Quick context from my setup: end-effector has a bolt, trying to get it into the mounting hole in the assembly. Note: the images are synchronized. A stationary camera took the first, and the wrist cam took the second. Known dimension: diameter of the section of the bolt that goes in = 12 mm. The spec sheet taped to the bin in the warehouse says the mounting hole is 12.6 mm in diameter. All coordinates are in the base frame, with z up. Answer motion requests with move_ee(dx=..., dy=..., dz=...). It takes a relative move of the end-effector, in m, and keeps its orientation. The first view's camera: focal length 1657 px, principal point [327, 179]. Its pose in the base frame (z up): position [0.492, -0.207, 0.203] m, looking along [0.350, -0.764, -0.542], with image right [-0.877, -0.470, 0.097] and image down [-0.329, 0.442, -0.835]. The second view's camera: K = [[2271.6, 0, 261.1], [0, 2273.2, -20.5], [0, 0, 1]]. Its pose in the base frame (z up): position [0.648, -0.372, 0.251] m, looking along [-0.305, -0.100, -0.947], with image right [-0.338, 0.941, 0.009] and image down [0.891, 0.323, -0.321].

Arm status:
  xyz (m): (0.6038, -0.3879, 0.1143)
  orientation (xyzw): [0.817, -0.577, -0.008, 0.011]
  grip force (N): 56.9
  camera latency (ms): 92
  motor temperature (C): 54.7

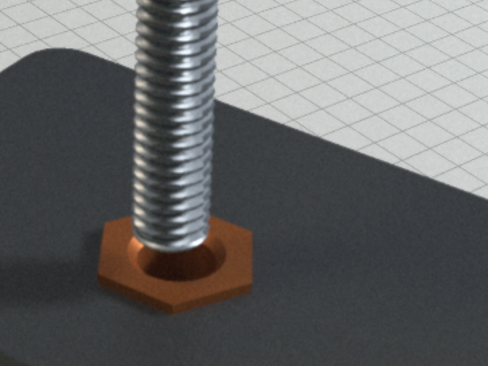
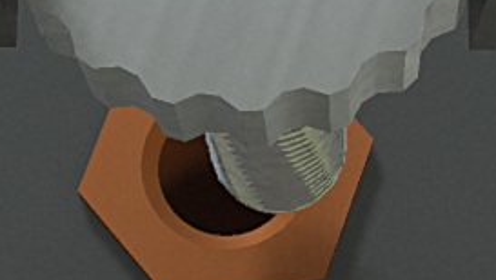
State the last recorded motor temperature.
54.7 C
